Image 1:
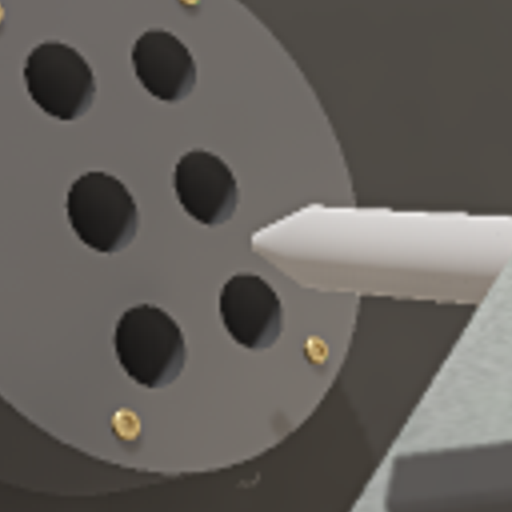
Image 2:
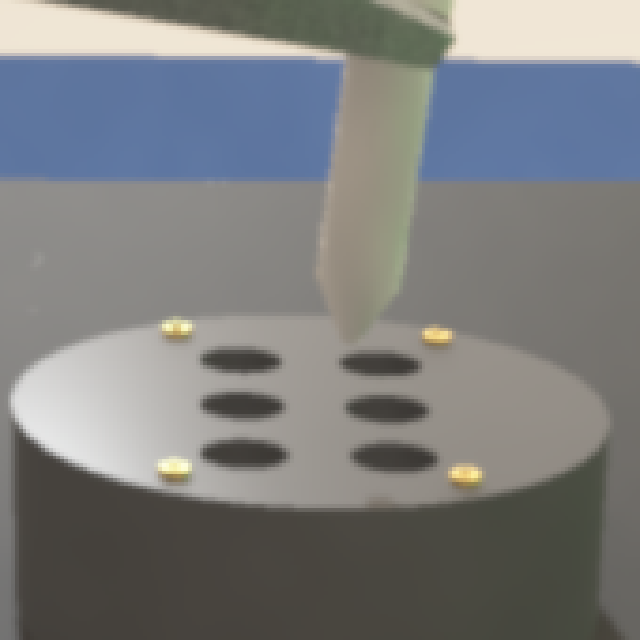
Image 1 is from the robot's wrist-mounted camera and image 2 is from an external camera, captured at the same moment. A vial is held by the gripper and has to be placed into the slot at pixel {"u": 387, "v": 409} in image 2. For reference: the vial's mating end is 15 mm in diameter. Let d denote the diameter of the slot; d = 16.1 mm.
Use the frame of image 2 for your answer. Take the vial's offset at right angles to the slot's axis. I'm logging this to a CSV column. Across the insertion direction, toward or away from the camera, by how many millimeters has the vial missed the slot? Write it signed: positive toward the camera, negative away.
16

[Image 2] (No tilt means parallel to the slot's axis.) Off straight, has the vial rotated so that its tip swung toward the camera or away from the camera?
Away from the camera

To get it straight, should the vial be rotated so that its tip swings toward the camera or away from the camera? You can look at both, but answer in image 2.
Toward the camera

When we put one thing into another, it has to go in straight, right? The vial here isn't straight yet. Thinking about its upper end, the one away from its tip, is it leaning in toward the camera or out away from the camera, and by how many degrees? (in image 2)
In toward the camera, 21 degrees.

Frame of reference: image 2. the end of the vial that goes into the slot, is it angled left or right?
left

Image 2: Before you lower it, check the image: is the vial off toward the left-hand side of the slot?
Yes

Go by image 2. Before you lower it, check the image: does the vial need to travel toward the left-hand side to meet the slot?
No
